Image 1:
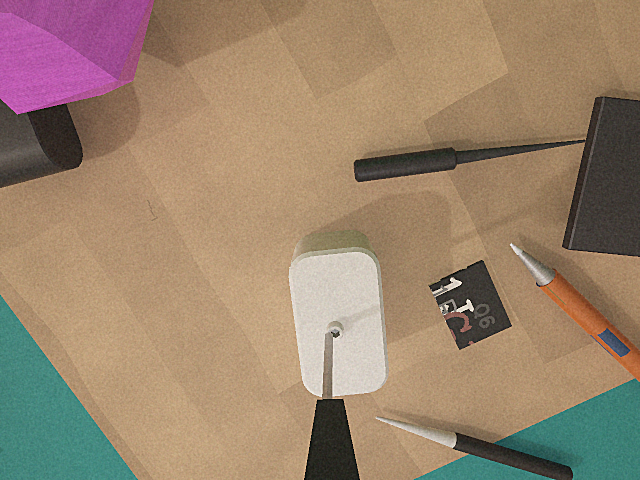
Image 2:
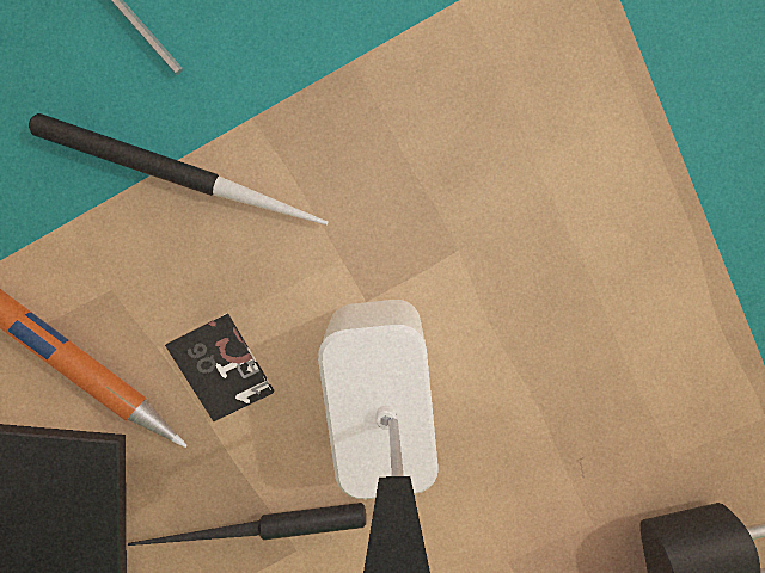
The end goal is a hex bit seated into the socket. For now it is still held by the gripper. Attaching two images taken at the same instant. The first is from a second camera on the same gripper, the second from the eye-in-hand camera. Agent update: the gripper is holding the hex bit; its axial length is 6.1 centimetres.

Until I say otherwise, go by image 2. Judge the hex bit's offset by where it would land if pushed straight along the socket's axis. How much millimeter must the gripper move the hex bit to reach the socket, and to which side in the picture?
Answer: 2.1 mm to the left
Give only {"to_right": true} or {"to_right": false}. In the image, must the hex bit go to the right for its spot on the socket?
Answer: {"to_right": false}
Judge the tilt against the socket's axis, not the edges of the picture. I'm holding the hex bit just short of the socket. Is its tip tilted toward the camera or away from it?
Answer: Away from the camera.
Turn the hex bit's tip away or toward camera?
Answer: toward
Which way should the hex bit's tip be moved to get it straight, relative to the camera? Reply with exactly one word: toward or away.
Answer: toward
